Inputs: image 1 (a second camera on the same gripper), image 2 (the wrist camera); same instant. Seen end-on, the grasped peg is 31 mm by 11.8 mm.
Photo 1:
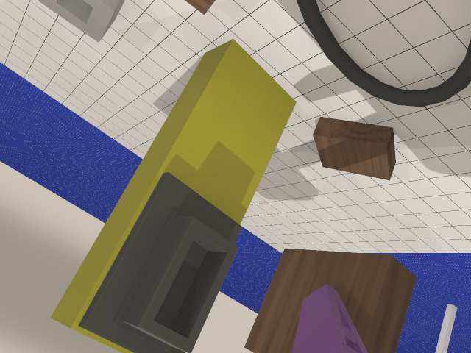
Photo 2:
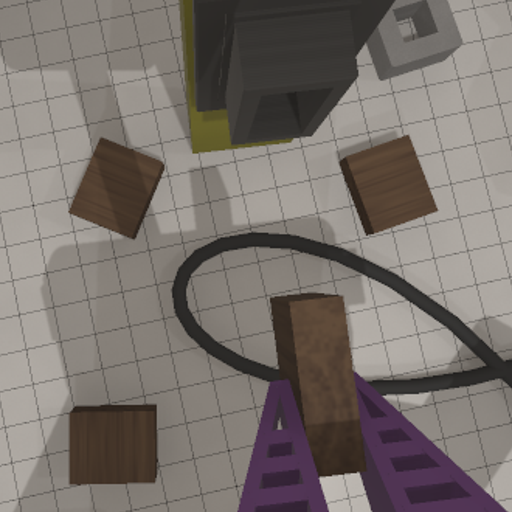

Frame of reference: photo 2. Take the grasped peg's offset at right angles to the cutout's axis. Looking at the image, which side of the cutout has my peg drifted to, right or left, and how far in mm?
Left, 1.4 mm

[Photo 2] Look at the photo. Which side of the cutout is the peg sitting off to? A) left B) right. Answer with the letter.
A

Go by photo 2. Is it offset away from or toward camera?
Toward

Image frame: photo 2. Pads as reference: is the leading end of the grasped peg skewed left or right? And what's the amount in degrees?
0°
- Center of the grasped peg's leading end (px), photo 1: (278, 304)
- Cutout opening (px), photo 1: (192, 284)
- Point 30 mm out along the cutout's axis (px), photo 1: (243, 293)
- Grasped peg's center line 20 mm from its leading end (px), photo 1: (329, 314)
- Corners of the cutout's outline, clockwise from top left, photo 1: (197, 231), (227, 252), (187, 338), (153, 320)
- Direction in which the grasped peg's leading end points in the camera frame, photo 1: [-0.60, 0.08, 0.79]
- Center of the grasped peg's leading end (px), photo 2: (301, 296)
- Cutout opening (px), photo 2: (284, 117)
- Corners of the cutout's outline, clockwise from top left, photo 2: (261, 95), (334, 87), (301, 133), (246, 140)
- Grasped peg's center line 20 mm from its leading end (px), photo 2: (312, 377)
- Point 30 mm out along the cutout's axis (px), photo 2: (299, 233)
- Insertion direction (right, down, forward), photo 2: [-0.12, -0.99, 0.06]
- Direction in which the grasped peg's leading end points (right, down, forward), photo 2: [-0.12, -0.99, 0.06]
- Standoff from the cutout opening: 45.6 mm
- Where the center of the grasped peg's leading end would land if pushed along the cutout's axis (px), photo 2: (278, 117)
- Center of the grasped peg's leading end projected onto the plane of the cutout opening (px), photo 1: (195, 287)
